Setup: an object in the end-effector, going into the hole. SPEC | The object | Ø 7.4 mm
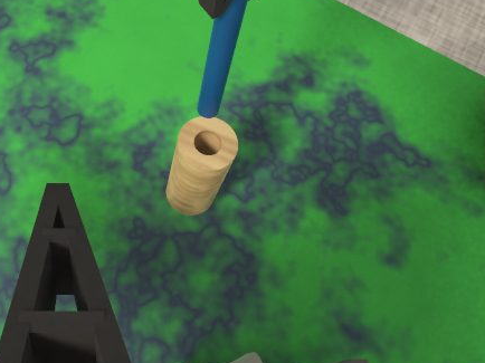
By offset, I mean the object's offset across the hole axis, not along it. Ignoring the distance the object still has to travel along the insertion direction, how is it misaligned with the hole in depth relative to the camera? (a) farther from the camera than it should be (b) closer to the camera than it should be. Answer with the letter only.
a
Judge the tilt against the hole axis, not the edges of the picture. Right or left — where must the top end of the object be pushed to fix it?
It must be pushed to the right.
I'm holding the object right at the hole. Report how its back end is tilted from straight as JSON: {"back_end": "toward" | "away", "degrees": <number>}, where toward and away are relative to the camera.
{"back_end": "away", "degrees": 4}
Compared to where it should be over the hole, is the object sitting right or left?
left
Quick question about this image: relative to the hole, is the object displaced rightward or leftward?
It's displaced leftward.
